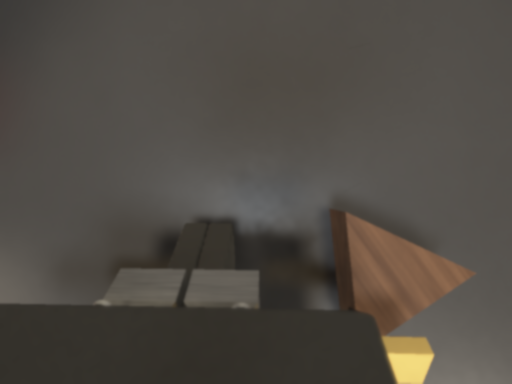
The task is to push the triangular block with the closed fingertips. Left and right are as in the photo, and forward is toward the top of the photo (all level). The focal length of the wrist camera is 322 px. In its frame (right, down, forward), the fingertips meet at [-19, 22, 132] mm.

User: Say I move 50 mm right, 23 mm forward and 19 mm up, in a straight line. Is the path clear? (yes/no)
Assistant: no
